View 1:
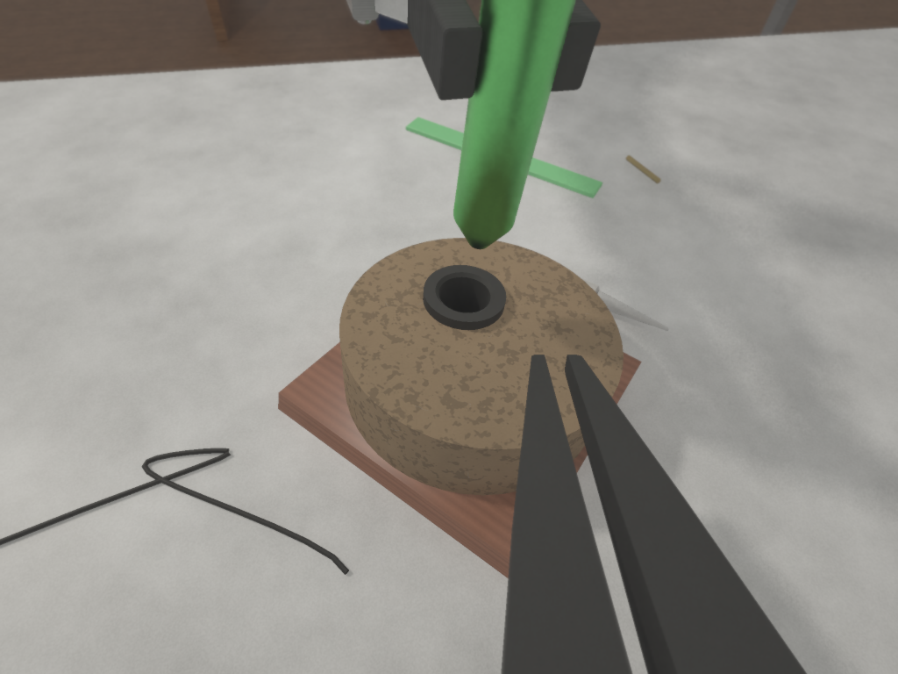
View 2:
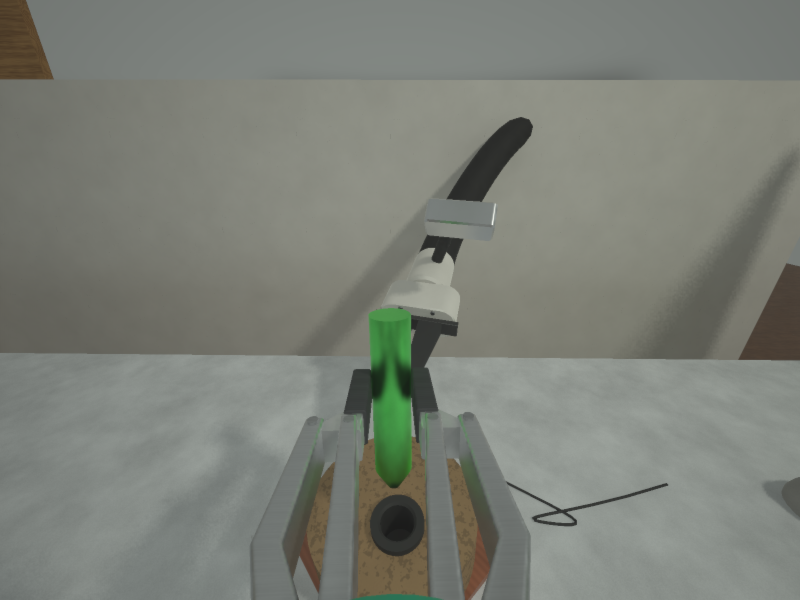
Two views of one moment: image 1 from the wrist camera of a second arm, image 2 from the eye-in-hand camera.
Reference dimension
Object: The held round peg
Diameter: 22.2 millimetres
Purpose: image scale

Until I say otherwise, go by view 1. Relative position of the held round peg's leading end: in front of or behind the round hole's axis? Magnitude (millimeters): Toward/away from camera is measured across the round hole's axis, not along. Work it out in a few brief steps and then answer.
View 1: tip at (478, 241), round hole at (465, 291)
View 2: tip at (393, 483), round hole at (397, 520)
Let g be the gap along the axis, d the offset away from view 1's camera, and s the offset to the right in view 1
s ≈ 2.2 mm
In view 1 it looks 19.6 mm out along the axis: 0.74 g + 0.67 d = 19.6
In view 2 it looks 19.7 mm out along the axis: 0.5 g - 0.76 d + 0.41 s = 19.7
Solving: g = 30.6 mm, d = -4.6 mm
So: 4.6 mm in front
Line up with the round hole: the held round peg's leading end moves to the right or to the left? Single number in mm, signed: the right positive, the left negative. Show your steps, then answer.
Tip at (478, 241), round hole at (465, 291)
Gap along the axis ≈ 30.7 mm
Pushed straight in, it lands at (469, 299)
Its miss has a component of 5.2 px to the right
Scale that way ≈ 2.35 px/mm
Offset = 5.2 / 2.35 = 2.2 mm
So: -2.2
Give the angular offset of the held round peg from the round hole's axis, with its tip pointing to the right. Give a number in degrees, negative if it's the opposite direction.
-1
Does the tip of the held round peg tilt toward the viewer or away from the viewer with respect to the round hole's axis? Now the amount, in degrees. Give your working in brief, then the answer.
If it were straight, the held round peg would be seen about 53° from end-on
It's seen about 44° from end-on
Its back end leans 53 - 44 = 9° toward the viewer, so its tip points away from the viewer
So: 9° away
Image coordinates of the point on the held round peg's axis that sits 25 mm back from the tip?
(489, 190)
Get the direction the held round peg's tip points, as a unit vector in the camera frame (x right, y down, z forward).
[-0.09, 0.54, 0.84]
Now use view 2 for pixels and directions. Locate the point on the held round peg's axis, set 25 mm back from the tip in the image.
(393, 450)
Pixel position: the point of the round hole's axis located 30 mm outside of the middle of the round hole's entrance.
(394, 491)
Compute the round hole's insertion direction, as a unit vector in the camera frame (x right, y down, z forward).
[0.06, 0.90, 0.44]
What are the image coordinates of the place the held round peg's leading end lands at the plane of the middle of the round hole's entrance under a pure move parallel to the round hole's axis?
(396, 512)
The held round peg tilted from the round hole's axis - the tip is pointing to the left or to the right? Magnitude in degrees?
3° left
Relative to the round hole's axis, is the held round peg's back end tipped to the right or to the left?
Right
